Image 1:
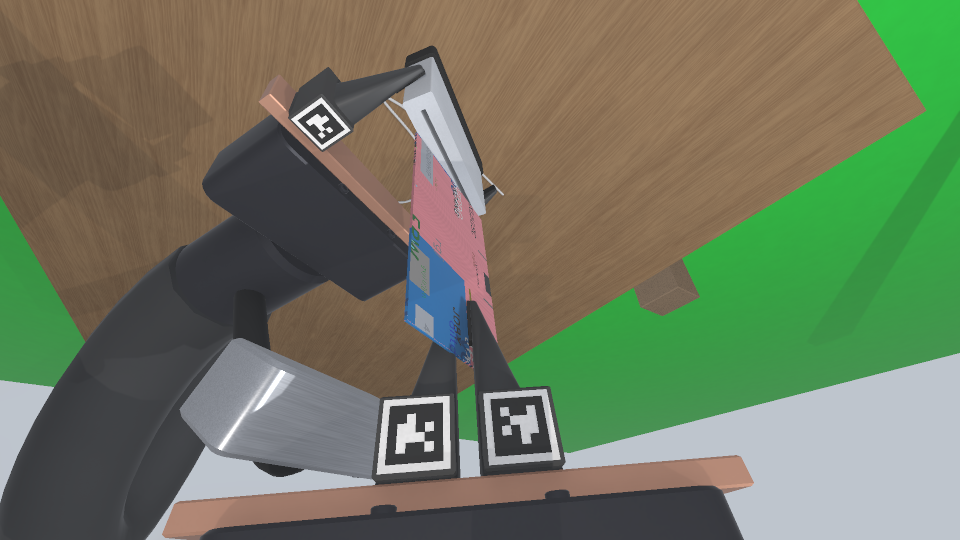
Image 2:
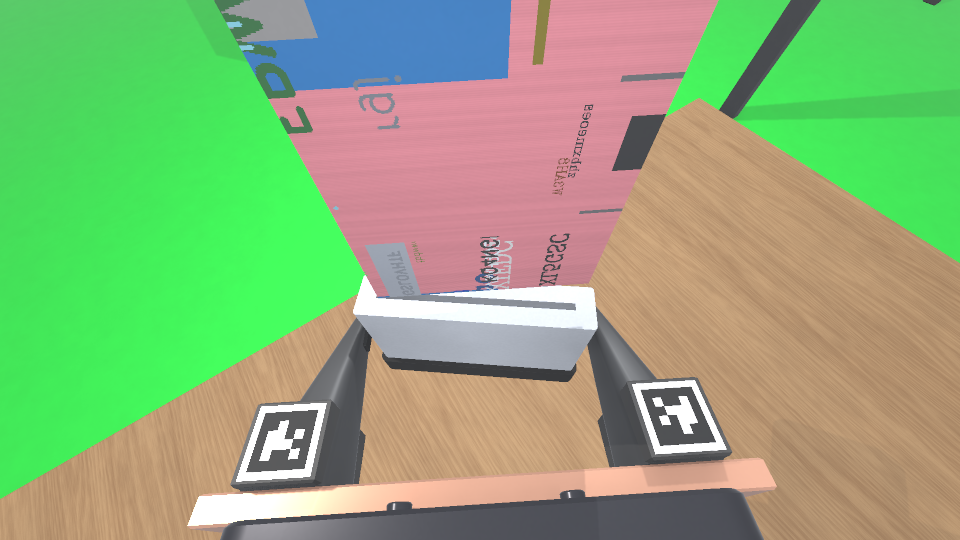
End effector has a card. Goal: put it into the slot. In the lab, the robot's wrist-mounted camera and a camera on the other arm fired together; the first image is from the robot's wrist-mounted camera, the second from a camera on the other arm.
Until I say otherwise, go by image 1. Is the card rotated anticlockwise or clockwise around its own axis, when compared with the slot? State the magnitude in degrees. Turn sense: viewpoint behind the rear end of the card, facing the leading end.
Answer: 8.7 deg anticlockwise

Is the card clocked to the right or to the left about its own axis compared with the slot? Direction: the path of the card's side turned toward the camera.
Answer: left

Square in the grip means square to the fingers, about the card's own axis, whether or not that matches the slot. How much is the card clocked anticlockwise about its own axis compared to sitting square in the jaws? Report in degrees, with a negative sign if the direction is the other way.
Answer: +28.6

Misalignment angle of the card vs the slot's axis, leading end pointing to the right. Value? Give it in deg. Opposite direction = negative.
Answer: -0.7

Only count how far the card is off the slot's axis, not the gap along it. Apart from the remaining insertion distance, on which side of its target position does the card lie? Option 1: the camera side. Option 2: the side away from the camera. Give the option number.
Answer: 2

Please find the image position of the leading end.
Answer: (452, 181)

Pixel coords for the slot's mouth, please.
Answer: (450, 166)

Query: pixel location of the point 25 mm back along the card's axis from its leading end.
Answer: (454, 219)

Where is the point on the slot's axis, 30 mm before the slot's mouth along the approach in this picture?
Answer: (451, 209)

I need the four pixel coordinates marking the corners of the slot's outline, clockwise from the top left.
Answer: (420, 111), (425, 109), (473, 208), (469, 209)

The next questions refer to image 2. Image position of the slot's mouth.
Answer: (474, 300)

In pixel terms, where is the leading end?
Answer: (483, 289)

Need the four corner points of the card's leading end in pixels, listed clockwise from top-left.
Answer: (384, 294), (582, 281), (583, 284), (383, 298)

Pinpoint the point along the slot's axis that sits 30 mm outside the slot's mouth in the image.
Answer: (467, 232)

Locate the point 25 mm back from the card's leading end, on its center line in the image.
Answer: (482, 226)

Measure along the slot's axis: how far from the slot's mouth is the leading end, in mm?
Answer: 7.4 mm

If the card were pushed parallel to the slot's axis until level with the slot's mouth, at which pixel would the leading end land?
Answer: (484, 302)

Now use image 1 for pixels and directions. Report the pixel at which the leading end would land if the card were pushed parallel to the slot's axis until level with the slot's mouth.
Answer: (451, 171)

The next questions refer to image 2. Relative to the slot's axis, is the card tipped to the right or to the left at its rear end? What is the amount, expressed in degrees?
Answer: 0.6 deg right
